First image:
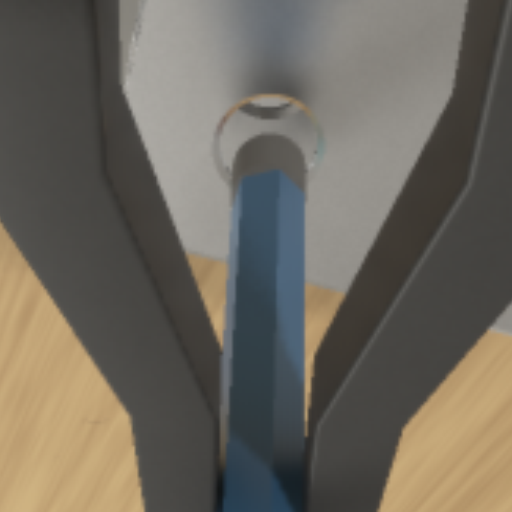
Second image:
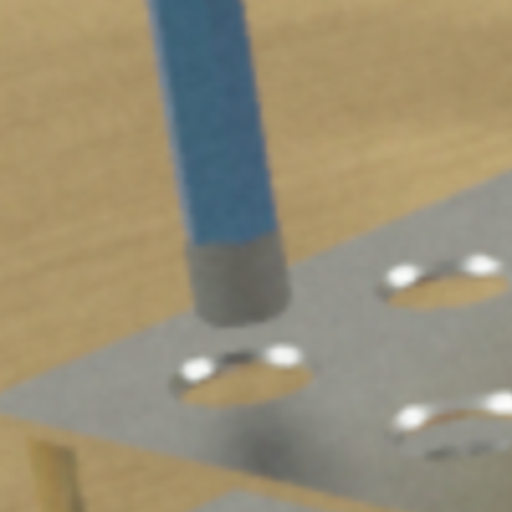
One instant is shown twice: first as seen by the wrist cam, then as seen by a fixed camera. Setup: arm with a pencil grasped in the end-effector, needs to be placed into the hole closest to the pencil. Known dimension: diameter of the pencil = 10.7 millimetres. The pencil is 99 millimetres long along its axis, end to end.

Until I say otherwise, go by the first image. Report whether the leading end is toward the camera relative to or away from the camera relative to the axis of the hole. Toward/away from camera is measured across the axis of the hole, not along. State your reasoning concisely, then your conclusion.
The first image: leading end at [269, 164], hole at [268, 149]
The second image: leading end at [244, 313], hole at [245, 377]
Let g be the gap along the axis, d the offset away from the first image's camera, and s the offset to the right in the first image
s ≈ 0.2 mm
In the first image it looks 2.1 mm out along the axis: 0.49 g + 0.87 d = 2.1
In the second image it looks 7.1 mm out along the axis: 0.94 g - 0.29 d - 0.19 s = 7.1
Solving: g = 7.1 mm, d = -1.6 mm
Final answer: toward
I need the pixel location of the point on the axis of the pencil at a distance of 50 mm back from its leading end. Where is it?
[261, 387]
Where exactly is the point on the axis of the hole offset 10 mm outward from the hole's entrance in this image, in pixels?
[267, 186]
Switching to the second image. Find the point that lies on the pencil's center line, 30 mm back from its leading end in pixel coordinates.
[203, 55]
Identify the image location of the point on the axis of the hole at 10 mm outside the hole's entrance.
[231, 293]
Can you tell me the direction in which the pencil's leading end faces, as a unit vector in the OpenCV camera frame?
[0.05, 0.92, 0.38]
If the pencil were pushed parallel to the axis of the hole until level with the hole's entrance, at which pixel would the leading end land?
[254, 371]
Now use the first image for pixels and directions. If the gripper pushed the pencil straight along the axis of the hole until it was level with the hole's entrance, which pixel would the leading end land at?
[270, 139]
